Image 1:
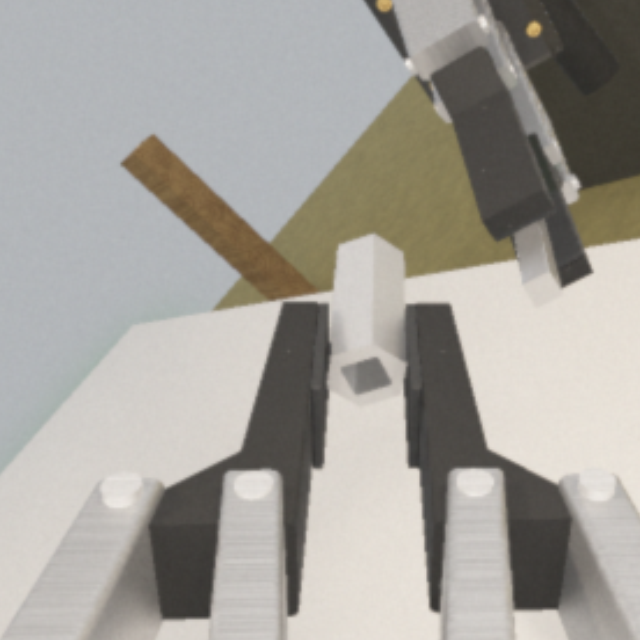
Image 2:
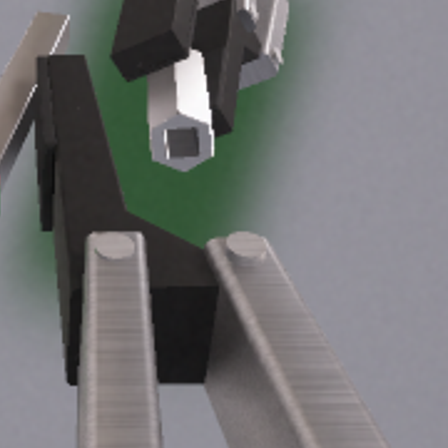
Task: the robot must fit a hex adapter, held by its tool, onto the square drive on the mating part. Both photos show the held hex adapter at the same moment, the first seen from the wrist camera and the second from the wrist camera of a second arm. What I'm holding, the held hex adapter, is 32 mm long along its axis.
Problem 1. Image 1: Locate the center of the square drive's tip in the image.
(542,290)
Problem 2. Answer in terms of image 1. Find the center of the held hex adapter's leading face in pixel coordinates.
(369,263)
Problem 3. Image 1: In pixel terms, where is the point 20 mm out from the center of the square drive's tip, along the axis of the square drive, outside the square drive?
(553,342)
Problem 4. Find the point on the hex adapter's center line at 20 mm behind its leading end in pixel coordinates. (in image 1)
(367,329)
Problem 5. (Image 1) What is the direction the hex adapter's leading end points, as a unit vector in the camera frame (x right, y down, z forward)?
[-0.07, -0.62, 0.79]
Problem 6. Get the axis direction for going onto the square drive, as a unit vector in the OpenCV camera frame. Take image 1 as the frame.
[-0.02, -0.50, 0.87]
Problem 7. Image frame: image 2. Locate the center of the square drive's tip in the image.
(52,28)
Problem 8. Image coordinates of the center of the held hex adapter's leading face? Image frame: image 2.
(181,143)
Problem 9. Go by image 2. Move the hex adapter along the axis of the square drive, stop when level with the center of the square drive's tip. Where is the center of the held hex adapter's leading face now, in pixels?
(178,161)
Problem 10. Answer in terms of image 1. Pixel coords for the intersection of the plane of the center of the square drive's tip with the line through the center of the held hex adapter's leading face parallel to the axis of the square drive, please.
(371,248)
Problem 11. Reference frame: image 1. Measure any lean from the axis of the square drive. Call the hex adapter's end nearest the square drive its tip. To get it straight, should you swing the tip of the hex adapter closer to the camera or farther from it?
farther
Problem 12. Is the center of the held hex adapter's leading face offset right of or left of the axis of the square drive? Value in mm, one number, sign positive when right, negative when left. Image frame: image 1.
-34
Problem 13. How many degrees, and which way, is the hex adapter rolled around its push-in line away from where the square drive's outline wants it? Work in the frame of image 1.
10° clockwise.
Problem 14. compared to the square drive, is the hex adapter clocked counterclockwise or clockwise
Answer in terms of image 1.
clockwise
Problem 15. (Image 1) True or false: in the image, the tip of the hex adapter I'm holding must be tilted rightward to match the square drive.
True
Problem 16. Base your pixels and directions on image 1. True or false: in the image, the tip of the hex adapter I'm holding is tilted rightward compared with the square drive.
False
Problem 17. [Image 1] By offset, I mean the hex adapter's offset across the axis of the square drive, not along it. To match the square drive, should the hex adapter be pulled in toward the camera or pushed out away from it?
Pushed out
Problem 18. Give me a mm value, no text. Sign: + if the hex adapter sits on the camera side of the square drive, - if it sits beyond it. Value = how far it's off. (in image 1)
11
